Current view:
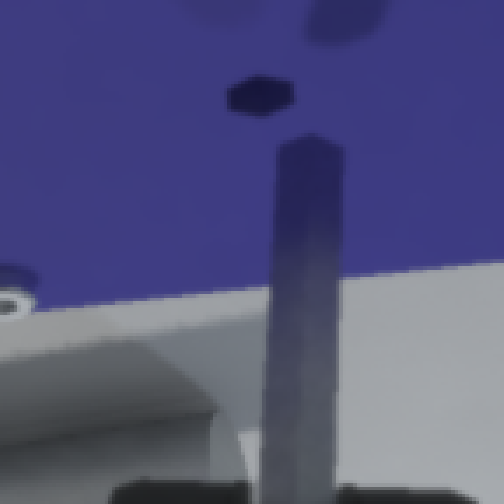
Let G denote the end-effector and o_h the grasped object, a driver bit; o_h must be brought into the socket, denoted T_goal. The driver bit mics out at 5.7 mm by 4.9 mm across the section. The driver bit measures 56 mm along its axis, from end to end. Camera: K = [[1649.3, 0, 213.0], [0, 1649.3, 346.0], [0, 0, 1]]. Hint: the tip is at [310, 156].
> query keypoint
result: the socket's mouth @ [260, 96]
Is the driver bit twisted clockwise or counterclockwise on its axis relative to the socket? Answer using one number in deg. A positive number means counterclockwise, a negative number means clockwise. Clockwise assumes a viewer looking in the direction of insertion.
-5
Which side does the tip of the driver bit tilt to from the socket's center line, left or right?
Right
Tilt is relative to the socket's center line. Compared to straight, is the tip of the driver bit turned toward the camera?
No
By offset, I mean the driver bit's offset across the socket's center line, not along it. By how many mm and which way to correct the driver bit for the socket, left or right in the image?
3 mm left
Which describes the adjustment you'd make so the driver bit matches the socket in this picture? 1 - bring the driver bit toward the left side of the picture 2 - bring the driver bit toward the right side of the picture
1
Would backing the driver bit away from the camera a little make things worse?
No
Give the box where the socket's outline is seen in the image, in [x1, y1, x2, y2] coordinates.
[225, 74, 295, 117]
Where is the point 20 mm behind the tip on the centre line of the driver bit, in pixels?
[301, 368]
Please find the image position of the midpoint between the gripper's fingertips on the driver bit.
[294, 497]
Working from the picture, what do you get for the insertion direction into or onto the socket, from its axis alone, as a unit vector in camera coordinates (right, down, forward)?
[-0.07, -0.90, 0.43]
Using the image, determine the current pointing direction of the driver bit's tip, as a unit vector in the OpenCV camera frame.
[0.07, -0.79, 0.61]
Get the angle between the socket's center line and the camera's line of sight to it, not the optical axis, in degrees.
56
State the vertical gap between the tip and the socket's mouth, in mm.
6
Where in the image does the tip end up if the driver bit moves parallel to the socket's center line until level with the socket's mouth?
[303, 85]
